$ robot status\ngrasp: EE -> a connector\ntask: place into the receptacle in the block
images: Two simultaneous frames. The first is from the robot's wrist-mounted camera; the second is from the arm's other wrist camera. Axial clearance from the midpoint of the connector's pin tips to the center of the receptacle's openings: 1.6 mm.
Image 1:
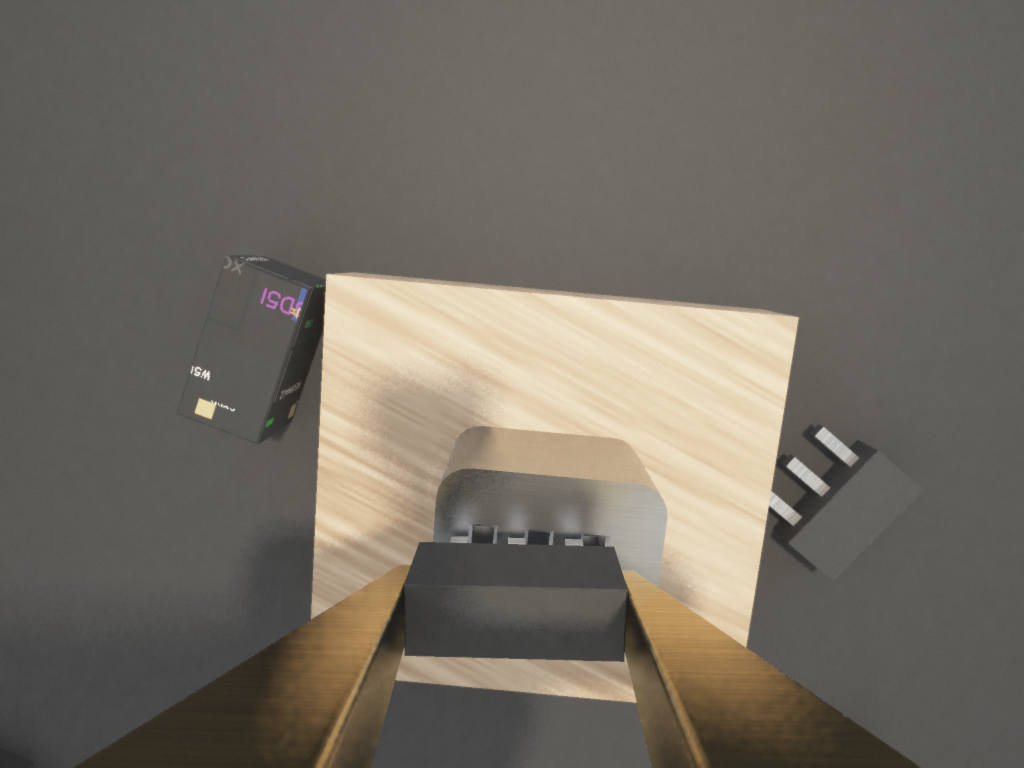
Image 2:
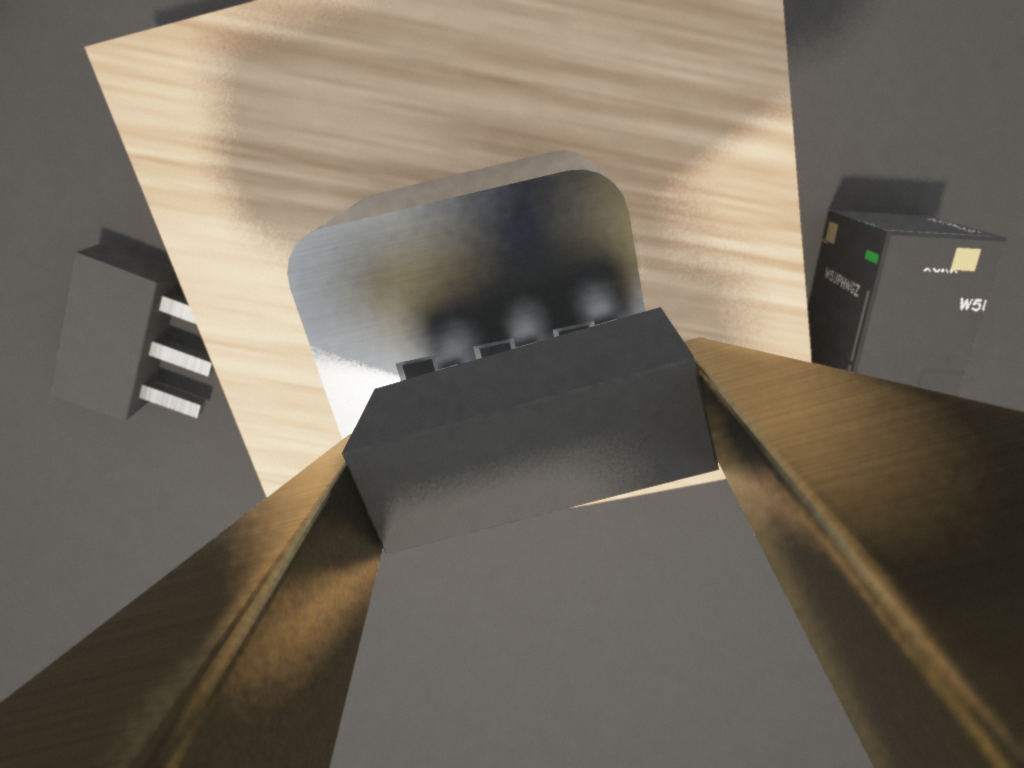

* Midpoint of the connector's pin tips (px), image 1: [516, 545]
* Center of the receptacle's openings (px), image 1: [538, 543]
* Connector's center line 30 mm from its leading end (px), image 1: [515, 615]
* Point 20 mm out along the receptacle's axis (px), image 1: [540, 585]
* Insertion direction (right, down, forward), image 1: [0.02, -0.17, 0.99]
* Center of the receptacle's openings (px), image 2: [497, 361]
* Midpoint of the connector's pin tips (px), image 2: [527, 356]
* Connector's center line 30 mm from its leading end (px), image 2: [530, 450]
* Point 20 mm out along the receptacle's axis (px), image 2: [493, 417]
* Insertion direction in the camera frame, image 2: [0.02, -0.37, 0.93]
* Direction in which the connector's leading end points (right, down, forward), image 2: [0.02, -0.37, 0.93]
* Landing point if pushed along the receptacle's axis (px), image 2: [527, 352]
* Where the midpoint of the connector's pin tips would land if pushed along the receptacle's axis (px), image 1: [516, 542]

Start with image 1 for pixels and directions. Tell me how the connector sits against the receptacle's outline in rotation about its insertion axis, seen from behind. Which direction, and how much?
Counterclockwise, 4.1 degrees

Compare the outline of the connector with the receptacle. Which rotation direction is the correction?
Clockwise

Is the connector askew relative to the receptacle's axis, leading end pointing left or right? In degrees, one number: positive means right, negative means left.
0.0

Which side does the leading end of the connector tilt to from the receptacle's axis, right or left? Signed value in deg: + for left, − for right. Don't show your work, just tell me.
0.0

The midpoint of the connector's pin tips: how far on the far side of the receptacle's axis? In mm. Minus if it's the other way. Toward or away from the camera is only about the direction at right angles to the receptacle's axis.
-0.1
